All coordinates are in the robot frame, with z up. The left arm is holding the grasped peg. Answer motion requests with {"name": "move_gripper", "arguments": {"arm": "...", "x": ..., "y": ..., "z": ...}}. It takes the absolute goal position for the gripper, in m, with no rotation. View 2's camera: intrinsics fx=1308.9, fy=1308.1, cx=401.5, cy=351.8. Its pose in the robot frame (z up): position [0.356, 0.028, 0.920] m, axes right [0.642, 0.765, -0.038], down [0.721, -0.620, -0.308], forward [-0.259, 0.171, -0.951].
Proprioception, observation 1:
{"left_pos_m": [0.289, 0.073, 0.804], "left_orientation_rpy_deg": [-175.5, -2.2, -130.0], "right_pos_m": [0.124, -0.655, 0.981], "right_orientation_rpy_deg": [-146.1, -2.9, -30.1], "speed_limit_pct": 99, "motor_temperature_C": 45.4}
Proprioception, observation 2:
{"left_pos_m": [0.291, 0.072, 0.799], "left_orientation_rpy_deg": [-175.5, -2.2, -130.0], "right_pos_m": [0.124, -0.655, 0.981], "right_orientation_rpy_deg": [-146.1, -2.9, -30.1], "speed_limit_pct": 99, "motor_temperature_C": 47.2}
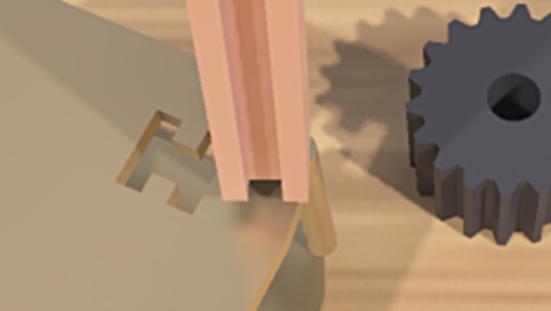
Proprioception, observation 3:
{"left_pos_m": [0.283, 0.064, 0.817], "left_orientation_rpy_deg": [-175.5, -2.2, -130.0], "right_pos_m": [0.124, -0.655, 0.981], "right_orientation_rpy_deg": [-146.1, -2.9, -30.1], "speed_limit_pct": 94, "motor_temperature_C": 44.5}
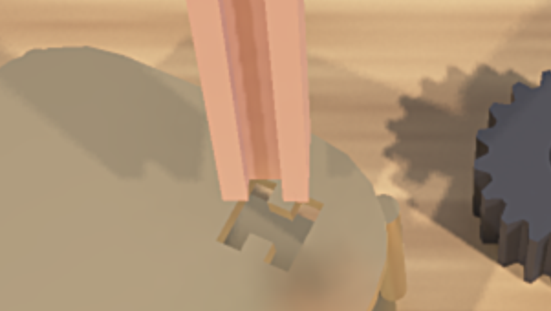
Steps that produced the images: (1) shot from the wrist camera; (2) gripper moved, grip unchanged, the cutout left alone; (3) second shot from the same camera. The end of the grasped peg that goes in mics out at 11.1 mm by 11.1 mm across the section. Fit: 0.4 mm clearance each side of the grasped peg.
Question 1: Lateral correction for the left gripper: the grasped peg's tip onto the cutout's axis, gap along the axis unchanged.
{"name": "move_gripper", "arguments": {"arm": "left", "x": 0.281, "y": 0.063, "z": 0.817}}
